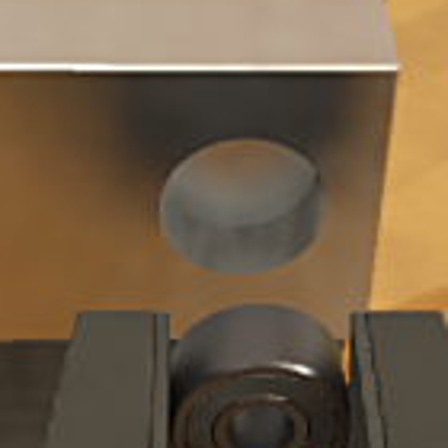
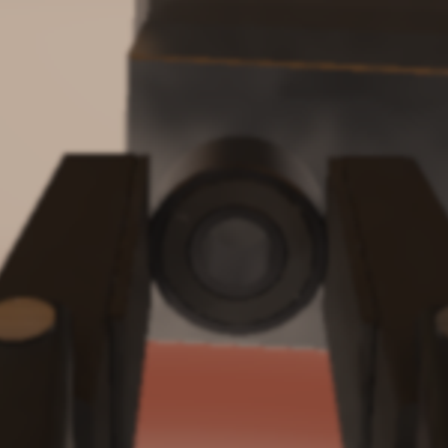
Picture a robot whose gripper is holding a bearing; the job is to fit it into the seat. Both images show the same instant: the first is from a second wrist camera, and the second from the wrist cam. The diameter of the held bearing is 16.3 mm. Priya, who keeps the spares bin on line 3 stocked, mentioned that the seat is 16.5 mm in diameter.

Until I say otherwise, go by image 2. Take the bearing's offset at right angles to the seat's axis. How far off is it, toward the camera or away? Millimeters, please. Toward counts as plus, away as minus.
+6 mm
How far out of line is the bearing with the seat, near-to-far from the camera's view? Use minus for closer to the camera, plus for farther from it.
-6 mm
